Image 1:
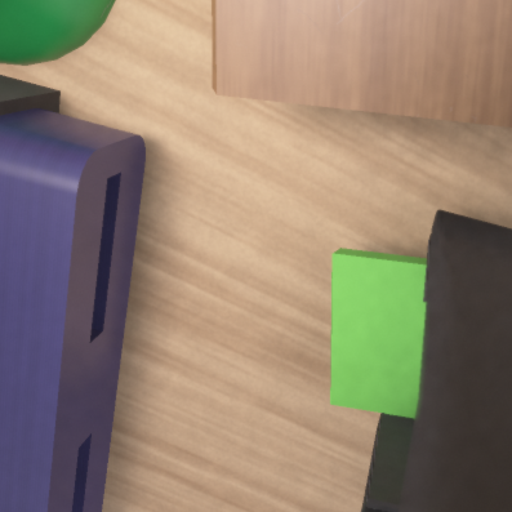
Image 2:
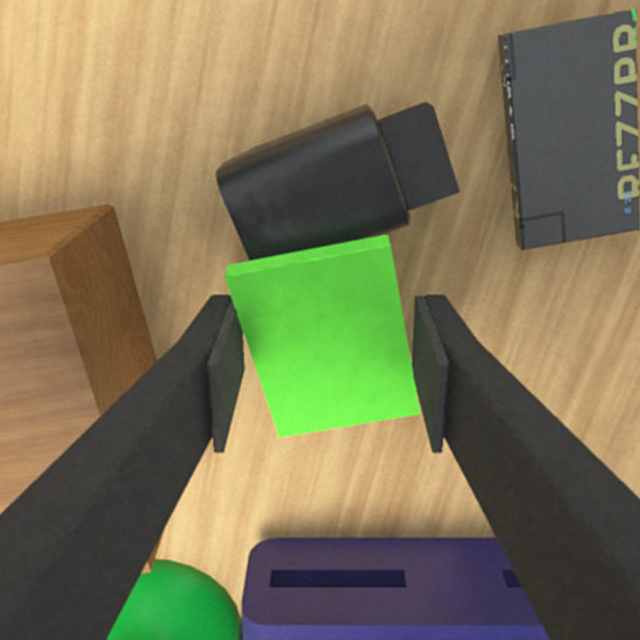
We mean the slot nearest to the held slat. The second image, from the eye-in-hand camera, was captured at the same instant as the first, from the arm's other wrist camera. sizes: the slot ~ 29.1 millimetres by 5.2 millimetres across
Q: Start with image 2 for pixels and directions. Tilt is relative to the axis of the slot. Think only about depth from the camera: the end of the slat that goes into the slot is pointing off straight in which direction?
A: Away from the camera
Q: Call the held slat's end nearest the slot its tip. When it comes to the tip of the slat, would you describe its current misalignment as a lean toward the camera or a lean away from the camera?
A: Away
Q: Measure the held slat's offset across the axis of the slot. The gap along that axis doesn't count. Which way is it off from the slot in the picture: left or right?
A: Right
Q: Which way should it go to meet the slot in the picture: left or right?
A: Left
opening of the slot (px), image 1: [105, 259]
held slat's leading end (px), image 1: [334, 327]
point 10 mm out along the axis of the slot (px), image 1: [165, 274]
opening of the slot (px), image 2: [337, 578]
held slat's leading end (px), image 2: [348, 420]
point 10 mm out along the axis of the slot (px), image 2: [338, 541]
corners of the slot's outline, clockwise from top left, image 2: [271, 569], [404, 569], [406, 587], [269, 587]
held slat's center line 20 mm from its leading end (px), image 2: [328, 339]
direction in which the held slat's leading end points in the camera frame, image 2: [0.20, 0.81, 0.54]
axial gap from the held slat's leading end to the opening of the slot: 39 mm
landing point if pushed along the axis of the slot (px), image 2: [346, 578]
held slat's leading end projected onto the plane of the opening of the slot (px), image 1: [103, 270]
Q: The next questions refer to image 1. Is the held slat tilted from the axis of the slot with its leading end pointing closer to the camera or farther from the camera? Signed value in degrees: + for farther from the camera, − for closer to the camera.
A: 16
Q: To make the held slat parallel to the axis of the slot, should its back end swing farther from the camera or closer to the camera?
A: farther
